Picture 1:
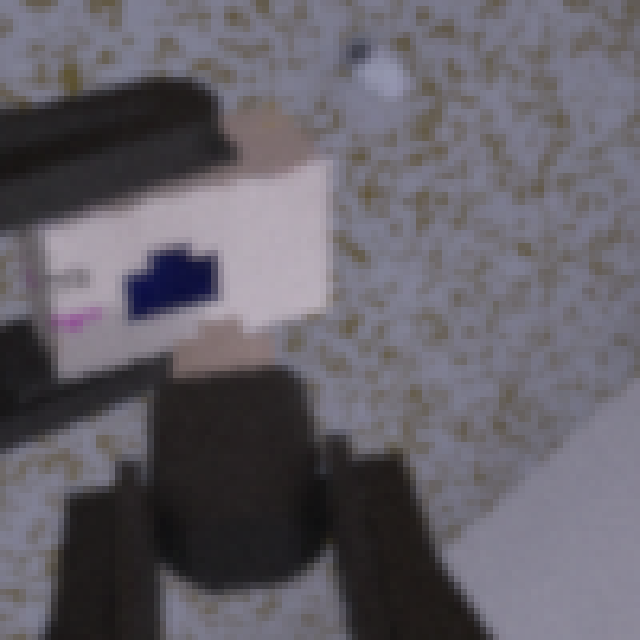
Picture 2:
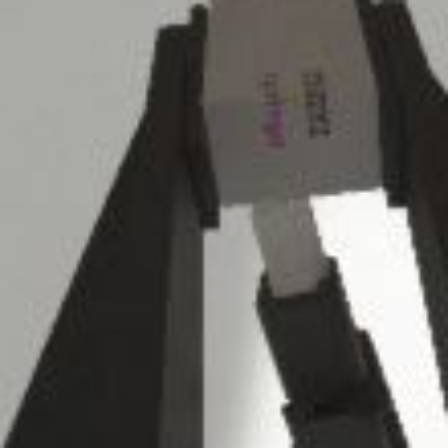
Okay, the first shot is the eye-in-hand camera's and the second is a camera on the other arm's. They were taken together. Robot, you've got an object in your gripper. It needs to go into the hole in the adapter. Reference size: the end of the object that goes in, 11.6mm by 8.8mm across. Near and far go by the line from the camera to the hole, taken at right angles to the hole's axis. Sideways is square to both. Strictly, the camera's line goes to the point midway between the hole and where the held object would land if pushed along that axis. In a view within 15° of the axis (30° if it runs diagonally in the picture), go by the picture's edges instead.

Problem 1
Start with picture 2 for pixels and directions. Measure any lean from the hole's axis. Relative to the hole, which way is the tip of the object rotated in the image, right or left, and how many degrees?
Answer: Left, 8 degrees

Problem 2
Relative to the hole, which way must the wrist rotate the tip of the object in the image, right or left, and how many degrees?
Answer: Right, 8 degrees

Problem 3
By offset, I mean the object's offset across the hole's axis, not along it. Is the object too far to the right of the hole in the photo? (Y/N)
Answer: N

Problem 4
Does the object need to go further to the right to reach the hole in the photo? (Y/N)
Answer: Y

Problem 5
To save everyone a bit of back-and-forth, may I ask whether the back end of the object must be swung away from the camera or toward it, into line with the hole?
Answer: Away

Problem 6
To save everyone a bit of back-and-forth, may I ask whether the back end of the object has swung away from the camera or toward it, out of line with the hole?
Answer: Toward
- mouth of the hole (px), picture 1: (172, 287)
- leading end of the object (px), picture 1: (224, 359)
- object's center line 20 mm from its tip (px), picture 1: (233, 447)
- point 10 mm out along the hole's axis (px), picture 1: (200, 330)
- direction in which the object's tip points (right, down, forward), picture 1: [-0.03, -0.55, 0.83]
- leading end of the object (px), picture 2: (271, 197)
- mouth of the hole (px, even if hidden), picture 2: (287, 140)
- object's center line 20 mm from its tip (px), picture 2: (304, 305)
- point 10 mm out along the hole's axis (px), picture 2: (293, 193)
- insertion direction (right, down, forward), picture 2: [-0.11, -0.88, -0.47]
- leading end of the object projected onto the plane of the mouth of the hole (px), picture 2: (262, 135)
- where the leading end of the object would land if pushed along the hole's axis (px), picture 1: (190, 307)

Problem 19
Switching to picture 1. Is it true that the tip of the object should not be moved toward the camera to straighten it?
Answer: No
